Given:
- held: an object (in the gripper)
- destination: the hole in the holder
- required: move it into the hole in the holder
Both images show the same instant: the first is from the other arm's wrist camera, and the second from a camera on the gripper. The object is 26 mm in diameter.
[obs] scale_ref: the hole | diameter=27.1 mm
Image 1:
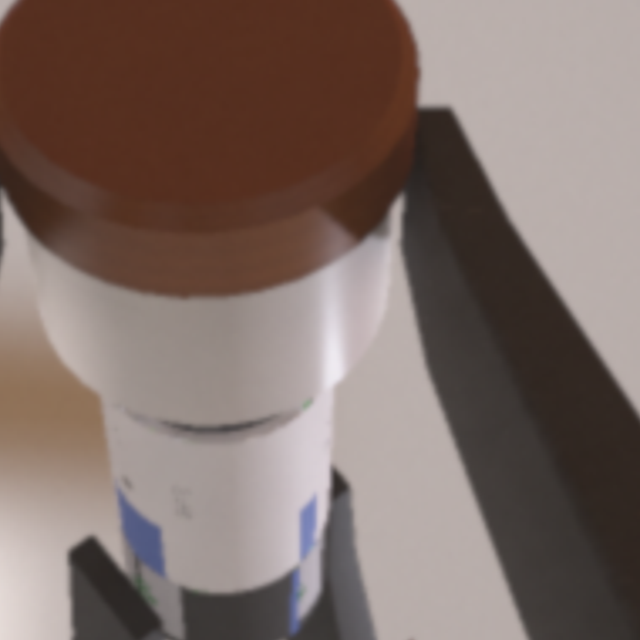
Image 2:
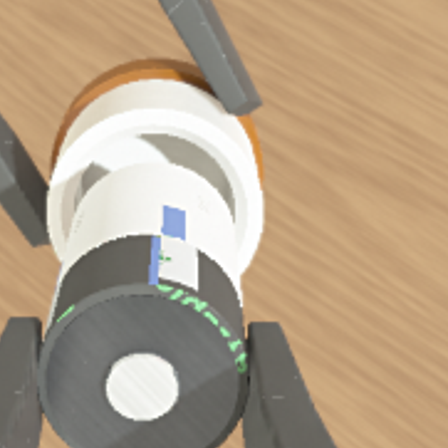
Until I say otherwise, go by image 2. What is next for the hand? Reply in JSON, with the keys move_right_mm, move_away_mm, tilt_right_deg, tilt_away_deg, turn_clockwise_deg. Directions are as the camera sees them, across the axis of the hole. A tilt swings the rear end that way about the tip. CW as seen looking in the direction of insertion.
{"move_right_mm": 0.0, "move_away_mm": -0.3, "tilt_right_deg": 0, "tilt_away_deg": 0, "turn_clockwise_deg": 0}
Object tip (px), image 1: (214,340)
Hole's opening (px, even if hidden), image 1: (212,279)
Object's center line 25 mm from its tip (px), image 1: (220,463)
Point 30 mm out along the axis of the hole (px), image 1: (221,436)
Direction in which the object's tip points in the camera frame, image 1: [-0.04, -0.66, -0.75]
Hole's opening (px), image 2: (154,216)
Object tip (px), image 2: (152,241)
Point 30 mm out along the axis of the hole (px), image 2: (150,285)
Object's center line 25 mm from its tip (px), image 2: (148,303)
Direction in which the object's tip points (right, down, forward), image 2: [0.04, -0.43, 0.90]
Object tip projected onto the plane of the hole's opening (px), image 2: (154,217)
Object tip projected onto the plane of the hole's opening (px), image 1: (210,277)
